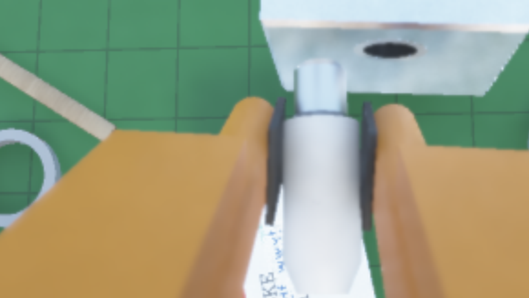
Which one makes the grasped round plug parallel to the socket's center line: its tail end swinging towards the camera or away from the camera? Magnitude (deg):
away, 1°

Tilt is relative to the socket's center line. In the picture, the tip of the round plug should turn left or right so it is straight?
right

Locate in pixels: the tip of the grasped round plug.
[320, 64]

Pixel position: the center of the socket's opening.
[390, 50]

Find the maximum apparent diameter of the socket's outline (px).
55 px

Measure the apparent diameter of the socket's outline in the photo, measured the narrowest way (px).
16 px

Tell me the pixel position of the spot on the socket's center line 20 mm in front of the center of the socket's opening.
[388, 136]

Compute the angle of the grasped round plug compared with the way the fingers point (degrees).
64°

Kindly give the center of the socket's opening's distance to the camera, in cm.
18.5 cm

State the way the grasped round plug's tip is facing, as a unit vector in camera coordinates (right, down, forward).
[0.00, -0.98, 0.21]

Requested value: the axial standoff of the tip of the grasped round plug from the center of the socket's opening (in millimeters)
4.2 mm

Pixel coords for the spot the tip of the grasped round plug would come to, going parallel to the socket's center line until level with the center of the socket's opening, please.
[320, 46]

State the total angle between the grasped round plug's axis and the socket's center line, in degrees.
3°
